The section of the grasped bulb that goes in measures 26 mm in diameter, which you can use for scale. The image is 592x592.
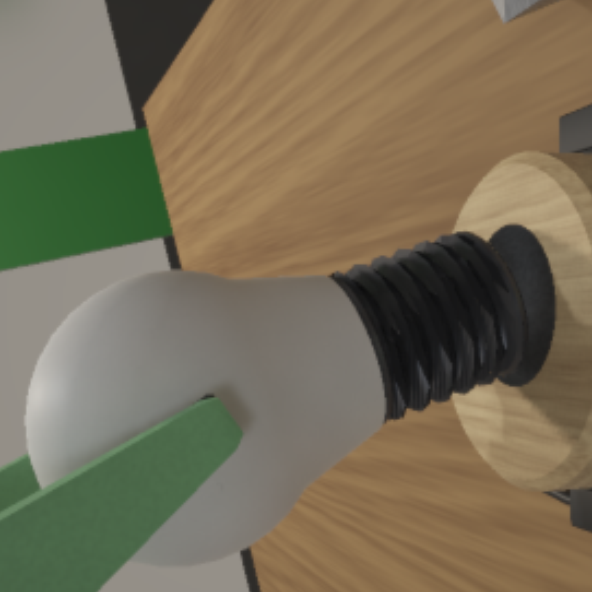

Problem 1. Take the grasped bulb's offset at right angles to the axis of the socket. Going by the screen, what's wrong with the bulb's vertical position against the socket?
It's high
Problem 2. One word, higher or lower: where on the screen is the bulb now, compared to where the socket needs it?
higher
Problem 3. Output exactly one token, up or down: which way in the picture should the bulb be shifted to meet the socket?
down
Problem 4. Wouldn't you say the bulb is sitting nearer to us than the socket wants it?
No
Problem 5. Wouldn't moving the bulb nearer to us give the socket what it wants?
Yes
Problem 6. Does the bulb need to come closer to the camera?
Yes.
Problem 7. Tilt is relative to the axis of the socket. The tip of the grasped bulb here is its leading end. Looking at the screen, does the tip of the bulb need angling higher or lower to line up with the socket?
Lower
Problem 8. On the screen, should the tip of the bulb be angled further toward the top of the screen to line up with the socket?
No
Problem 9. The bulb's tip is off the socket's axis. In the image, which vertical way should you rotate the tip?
Down
